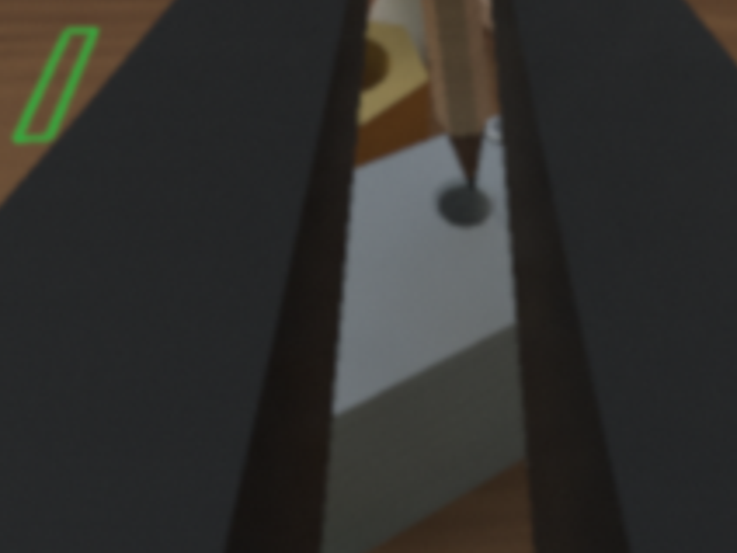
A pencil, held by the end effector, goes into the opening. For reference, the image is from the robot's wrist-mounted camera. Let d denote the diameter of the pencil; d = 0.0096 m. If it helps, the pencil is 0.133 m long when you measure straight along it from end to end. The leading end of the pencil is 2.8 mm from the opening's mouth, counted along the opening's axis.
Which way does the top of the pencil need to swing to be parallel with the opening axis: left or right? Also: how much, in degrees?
5.8° right
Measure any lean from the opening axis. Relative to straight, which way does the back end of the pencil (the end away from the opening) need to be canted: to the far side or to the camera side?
Far side
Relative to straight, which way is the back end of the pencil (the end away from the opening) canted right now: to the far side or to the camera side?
Camera side
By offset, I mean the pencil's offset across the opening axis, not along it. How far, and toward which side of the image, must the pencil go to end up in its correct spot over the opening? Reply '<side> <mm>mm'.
left 1mm
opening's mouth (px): [464, 201]
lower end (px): [472, 189]
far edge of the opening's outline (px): [465, 180]
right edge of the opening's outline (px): [492, 203]
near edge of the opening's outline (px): [464, 223]
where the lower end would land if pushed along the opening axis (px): [472, 202]
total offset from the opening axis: 1 mm
